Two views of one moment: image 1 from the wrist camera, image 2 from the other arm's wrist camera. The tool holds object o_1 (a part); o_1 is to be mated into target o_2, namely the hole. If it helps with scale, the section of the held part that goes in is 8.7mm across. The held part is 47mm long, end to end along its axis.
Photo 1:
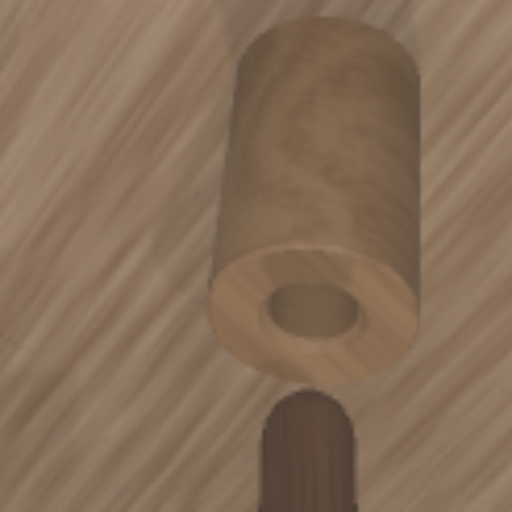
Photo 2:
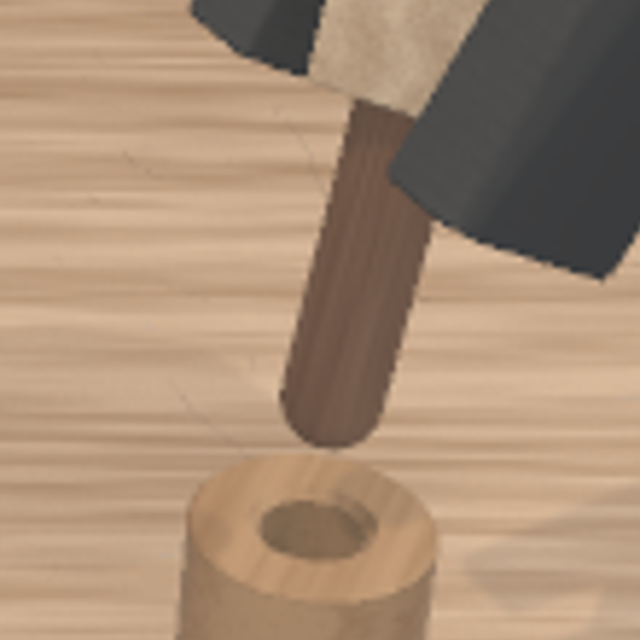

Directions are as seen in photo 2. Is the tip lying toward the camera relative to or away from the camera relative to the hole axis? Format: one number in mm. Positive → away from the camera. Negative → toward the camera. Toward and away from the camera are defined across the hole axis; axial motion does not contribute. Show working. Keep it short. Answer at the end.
Photo 2: tip at [321, 439], hole at [312, 522]
Photo 1: tip at [308, 402], hole at [312, 318]
Let g be the gap along the axis, d the offset away from photo 2's camera, and s the offset to the right in photo 2
s ≈ -0.1 mm
In photo 2 it looks 6.9 mm out along the axis: 0.82 g + 0.57 d = 6.9
In photo 1 it looks 7.1 mm out along the axis: 0.81 g - 0.35 d - 0.46 s = 7.1
Solving: g = 8.6 mm, d = -0.3 mm
Answer: -0.3

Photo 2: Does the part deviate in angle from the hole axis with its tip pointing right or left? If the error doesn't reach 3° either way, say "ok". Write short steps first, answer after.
Tip at [321, 439]
30 mm back along its center line: [402, 129]
If it were straight, that would be at [356, 124]
The difference has a component of 46.7 px right
At about 12.71 px/mm, that's 46.7 / 12.71 = 3.7 mm
Its rear end leans asin(3.7 / 30) = 7° that way, so its tip points left
Answer: left
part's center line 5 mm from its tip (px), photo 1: [308, 450]
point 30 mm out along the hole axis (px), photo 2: [346, 217]
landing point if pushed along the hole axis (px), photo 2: [312, 523]
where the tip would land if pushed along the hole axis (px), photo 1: [313, 320]
